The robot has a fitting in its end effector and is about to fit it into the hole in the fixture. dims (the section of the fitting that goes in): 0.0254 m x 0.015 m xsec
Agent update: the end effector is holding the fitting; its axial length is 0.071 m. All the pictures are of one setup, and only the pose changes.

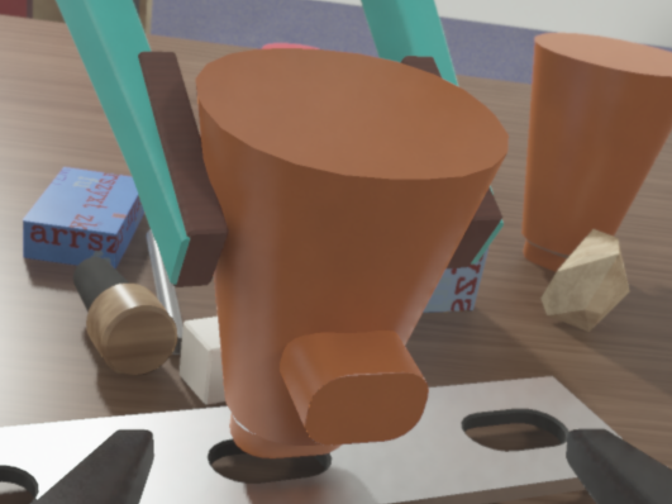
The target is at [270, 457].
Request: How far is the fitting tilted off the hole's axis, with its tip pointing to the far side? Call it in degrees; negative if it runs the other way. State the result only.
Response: 7

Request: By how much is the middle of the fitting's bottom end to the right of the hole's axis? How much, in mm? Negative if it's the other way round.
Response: 3.0

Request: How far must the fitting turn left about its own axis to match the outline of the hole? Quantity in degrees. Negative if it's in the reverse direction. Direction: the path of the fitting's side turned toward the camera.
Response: -5

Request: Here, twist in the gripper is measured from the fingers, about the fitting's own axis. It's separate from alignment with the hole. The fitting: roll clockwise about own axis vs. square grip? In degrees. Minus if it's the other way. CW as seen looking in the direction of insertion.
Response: 5

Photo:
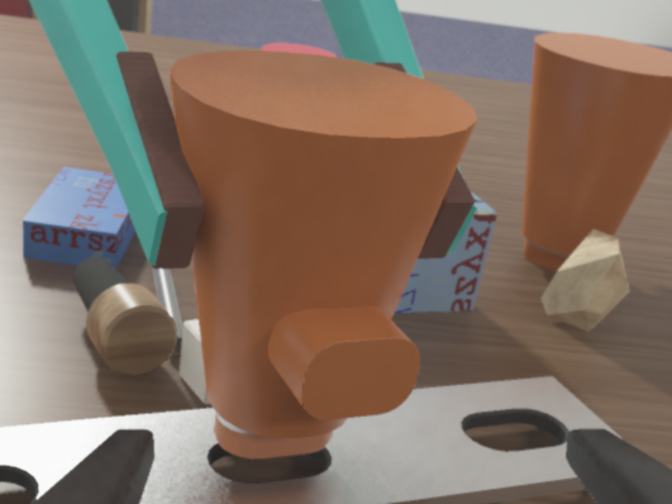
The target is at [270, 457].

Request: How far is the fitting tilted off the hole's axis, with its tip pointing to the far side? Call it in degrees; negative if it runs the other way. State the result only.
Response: 0

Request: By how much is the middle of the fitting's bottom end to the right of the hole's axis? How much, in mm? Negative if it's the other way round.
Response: 0.0

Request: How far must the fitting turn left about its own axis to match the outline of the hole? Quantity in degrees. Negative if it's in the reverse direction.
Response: 0

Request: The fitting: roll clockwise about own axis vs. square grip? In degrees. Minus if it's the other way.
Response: 0

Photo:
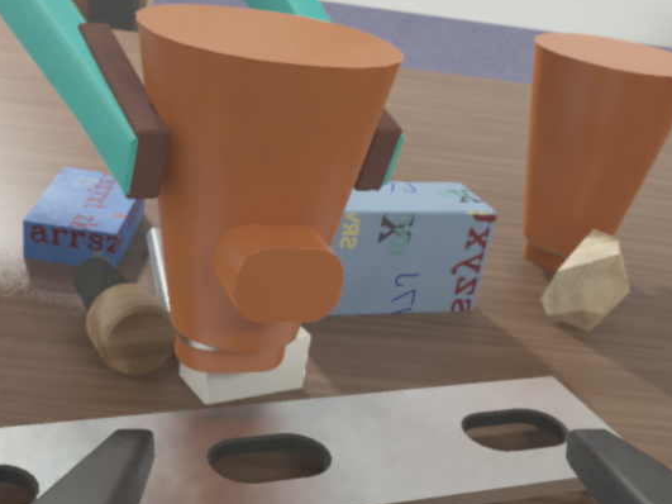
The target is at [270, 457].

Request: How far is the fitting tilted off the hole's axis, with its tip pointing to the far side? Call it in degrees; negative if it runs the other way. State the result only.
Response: -1

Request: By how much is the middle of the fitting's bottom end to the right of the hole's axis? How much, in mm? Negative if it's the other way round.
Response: -11.6

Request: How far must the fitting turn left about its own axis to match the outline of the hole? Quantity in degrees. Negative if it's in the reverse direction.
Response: -4

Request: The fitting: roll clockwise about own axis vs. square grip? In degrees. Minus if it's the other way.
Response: 9

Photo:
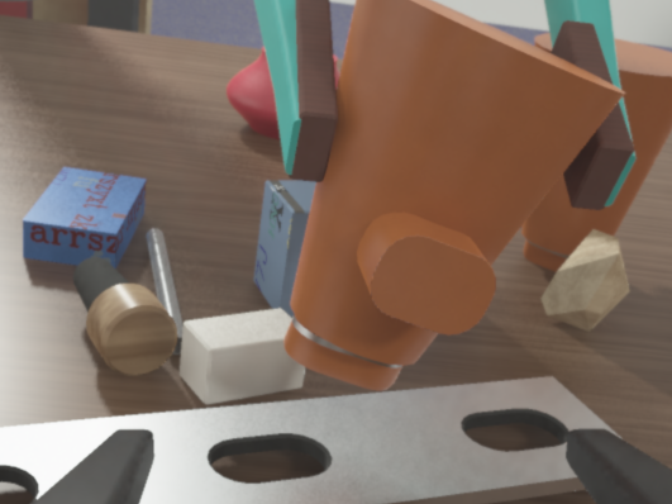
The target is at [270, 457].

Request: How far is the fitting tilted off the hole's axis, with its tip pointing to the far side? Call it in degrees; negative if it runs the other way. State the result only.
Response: -6

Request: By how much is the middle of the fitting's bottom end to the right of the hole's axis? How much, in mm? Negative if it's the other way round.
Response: 10.8

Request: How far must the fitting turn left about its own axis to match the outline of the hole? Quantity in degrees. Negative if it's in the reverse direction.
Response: -18

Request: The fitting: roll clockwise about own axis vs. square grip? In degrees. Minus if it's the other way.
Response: 0
